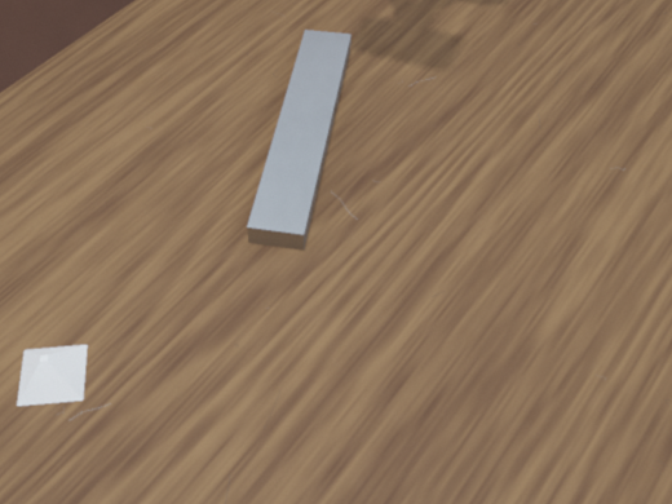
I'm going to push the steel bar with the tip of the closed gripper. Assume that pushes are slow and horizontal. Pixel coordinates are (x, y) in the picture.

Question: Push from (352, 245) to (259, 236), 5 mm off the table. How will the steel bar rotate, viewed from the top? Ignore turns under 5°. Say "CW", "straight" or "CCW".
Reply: CW

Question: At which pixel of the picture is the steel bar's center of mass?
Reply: (304, 129)

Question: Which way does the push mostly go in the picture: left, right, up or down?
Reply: left
